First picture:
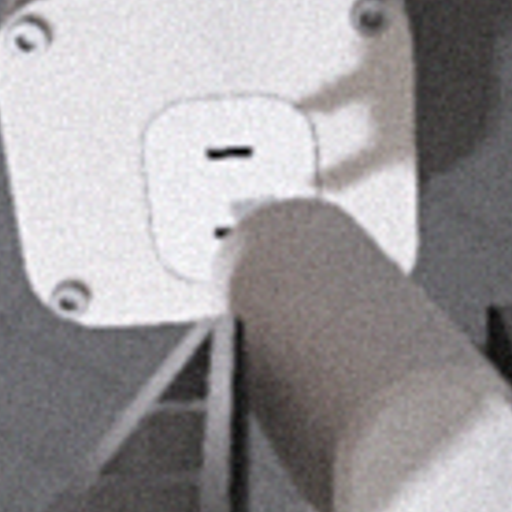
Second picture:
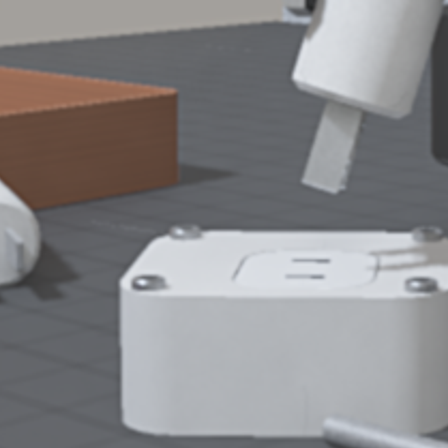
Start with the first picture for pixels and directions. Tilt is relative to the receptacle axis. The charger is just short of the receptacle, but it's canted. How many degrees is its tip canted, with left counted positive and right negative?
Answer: +17°
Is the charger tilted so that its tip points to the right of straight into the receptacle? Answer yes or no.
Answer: no
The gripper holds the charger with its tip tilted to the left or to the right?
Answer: The tip is tilted to the left.
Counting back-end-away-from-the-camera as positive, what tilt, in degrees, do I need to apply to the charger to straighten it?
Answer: 8 degrees
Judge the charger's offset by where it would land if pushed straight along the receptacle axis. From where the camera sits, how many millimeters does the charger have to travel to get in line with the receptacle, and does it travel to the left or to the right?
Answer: 2.7 mm, to the left
